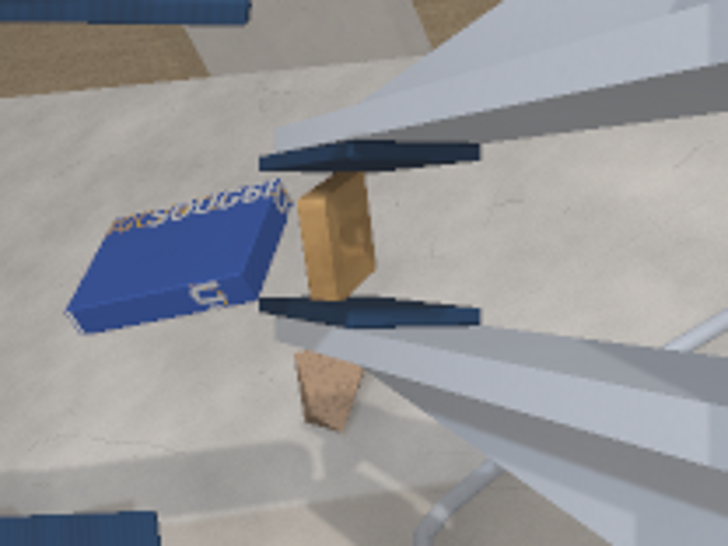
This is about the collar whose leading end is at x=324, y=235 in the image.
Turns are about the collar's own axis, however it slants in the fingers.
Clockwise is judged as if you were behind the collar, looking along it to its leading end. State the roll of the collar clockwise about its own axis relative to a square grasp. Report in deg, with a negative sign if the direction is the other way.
-18
